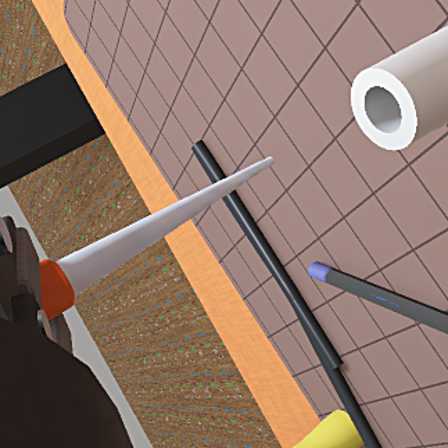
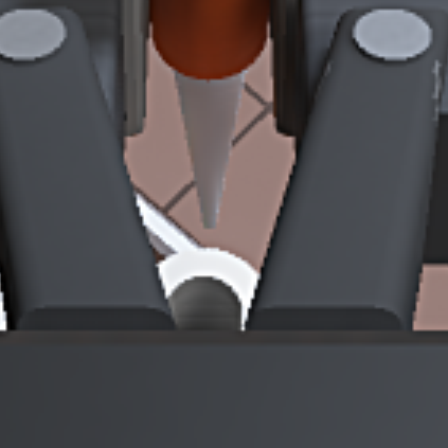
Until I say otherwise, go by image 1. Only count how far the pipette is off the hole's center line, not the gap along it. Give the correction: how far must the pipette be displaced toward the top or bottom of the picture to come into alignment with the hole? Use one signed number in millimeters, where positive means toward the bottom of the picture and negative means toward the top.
+1.5 mm
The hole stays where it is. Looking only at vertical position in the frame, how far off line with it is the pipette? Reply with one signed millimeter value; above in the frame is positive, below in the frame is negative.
+1.5 mm
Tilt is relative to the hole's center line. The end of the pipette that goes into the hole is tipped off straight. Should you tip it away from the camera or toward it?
away
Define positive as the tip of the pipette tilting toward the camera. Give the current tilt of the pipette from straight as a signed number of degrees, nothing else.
2
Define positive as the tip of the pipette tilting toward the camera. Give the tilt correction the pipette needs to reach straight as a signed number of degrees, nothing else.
-2
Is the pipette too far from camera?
Yes
